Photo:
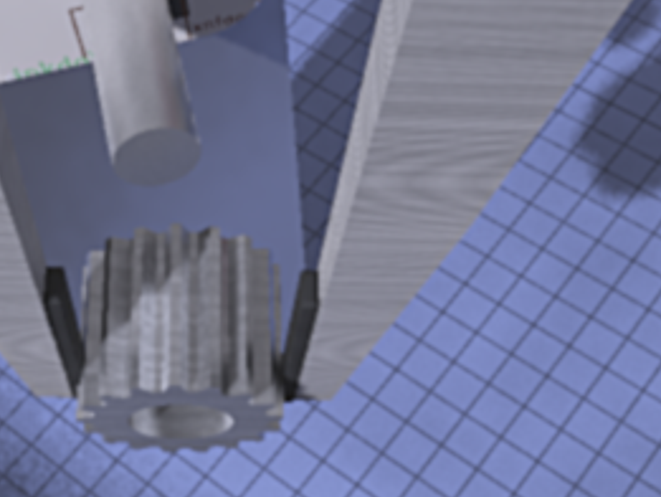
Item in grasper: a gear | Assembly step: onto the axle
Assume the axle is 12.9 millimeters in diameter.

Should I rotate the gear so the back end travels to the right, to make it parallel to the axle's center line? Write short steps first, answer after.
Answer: Leading end at (182, 272)
20 mm back along its center line: (180, 407)
If it were straight, that would be at (209, 399)
The difference has a component of 29.5 px to the left
At about 7.62 px/mm, that's 29.5 / 7.62 = 3.9 mm
Its back end leans asin(3.9 / 20) = 11° that way, so its leading end points to the right
So: Yes

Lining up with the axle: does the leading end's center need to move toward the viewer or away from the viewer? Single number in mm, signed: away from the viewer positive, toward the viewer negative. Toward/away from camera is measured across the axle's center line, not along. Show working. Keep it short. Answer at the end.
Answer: Leading end at (182, 272), axle at (157, 158)
Gap along the axis ≈ 17.1 mm
Pushed straight on, it lands at (161, 174)
Its miss has a component of 16.7 px away from the viewer
Scale that way ≈ 4.28 px/mm
Offset = 16.7 / 4.28 = 3.9 mm
So: -3.9

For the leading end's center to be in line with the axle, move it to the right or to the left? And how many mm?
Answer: 0.2 mm left

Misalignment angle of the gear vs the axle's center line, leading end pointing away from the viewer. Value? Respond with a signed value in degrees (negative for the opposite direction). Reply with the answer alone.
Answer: -4
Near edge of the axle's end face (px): (151, 129)
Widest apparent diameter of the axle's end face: 90 px
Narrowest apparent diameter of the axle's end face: 56 px
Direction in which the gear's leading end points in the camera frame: [0.00, -0.92, 0.38]
